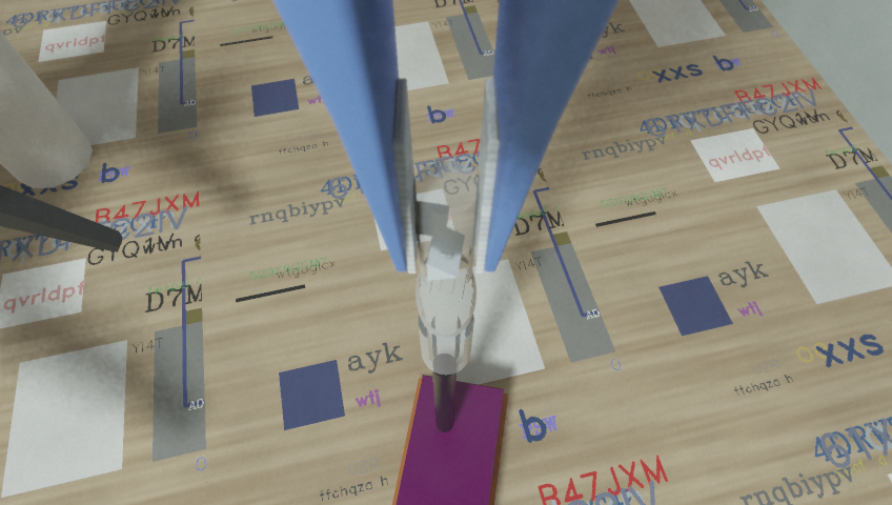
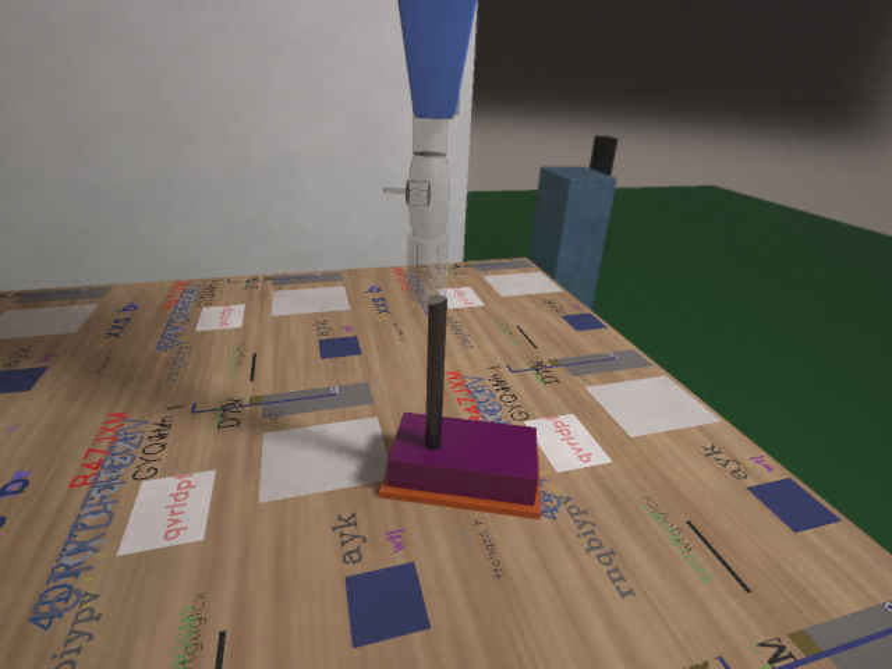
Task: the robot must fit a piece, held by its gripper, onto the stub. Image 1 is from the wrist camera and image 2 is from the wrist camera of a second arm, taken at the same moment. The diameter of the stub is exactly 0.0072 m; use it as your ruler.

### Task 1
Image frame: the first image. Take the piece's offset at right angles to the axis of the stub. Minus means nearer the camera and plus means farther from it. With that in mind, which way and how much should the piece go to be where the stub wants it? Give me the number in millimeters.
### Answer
-4.1 mm
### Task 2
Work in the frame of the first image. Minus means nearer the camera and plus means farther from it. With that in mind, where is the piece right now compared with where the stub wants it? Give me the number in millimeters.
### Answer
+4.1 mm
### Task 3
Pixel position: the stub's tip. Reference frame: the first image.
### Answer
(444, 365)
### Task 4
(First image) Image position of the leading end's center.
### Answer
(446, 351)
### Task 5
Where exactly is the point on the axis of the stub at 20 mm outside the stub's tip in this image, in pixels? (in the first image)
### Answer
(444, 339)
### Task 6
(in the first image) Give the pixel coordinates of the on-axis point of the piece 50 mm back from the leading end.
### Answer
(446, 270)
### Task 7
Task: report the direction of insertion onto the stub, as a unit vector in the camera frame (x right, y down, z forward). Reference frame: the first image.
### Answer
[0.00, 0.50, 0.87]
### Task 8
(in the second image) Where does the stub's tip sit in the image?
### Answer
(437, 298)
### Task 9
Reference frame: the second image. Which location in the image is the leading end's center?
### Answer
(426, 297)
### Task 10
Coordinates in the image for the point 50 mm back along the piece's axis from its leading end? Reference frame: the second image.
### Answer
(429, 155)
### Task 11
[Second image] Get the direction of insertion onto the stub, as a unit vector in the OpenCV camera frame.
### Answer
[-0.04, 0.88, 0.48]
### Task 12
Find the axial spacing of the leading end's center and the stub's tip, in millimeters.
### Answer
0.4 mm
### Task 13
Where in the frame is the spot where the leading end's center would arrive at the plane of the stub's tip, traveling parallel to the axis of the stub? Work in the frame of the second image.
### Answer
(426, 298)
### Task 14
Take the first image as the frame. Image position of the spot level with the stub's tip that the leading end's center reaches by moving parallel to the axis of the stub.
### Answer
(446, 351)
